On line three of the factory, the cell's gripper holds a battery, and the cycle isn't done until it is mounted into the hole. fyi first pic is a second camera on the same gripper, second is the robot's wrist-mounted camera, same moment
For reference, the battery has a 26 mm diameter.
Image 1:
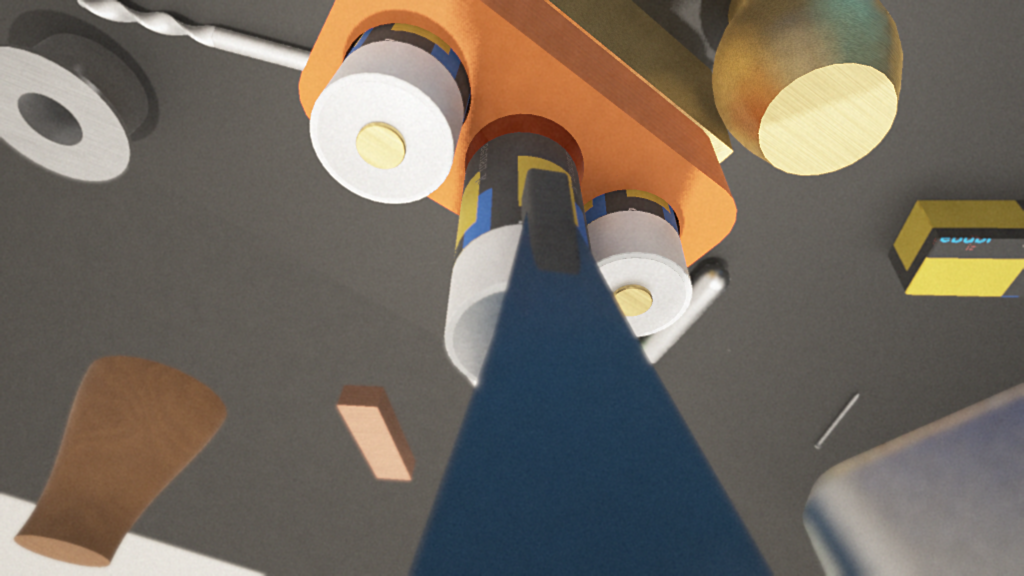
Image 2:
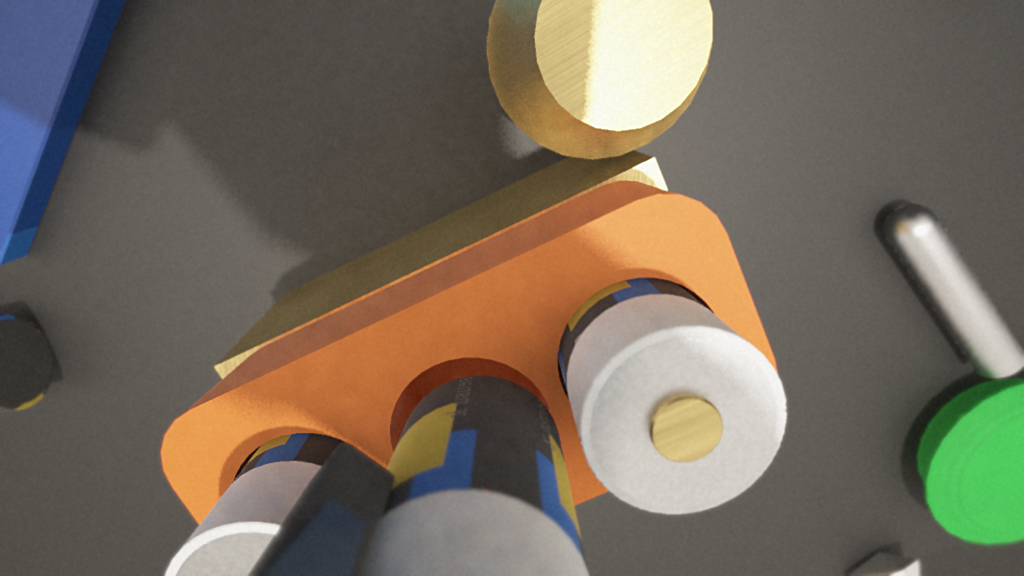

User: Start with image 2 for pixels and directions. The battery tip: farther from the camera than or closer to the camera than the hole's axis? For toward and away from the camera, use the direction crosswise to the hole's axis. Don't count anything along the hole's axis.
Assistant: Farther
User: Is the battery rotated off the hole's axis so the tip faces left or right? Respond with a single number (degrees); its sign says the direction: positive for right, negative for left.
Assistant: +1
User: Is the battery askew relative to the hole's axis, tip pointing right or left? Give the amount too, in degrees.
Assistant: Right, 1°
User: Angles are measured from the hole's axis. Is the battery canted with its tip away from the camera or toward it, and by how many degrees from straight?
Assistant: Tip away from the camera, 4°
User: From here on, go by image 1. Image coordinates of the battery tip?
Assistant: (521, 184)
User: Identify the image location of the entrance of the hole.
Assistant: (524, 169)
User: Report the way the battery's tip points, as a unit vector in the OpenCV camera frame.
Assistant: [0.00, -0.65, 0.76]
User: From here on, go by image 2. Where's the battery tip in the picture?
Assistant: (481, 450)
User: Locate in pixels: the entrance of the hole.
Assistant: (471, 433)
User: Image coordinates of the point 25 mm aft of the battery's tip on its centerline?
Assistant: (472, 545)
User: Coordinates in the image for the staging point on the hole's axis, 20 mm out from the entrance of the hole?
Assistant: (464, 508)
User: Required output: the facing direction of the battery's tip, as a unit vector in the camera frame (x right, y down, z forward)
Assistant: [-0.01, -0.18, 0.98]
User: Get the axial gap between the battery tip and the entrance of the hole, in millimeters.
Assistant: 3.1 mm
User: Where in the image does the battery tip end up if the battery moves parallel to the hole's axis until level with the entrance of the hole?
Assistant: (481, 441)
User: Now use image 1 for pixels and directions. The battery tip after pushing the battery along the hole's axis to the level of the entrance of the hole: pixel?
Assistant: (522, 177)
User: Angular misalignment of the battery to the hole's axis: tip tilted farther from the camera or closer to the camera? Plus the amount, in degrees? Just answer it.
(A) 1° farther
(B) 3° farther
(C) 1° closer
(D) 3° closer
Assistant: B
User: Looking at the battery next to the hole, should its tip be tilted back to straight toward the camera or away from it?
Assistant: Its tip should be tilted back toward the camera.
